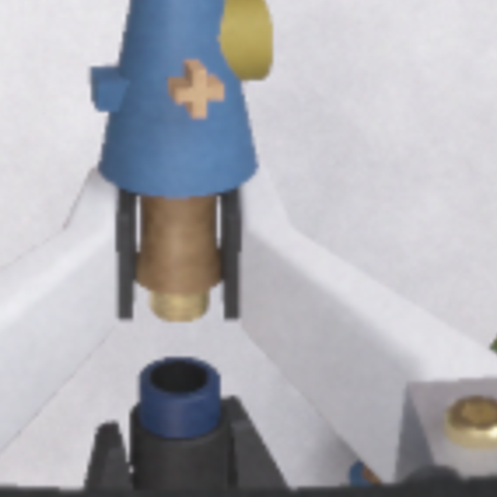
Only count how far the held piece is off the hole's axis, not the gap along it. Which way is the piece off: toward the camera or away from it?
Away from the camera, 2.1 mm.

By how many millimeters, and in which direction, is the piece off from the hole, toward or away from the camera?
2.1 mm away from the camera

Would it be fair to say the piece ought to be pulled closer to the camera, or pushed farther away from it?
pulled
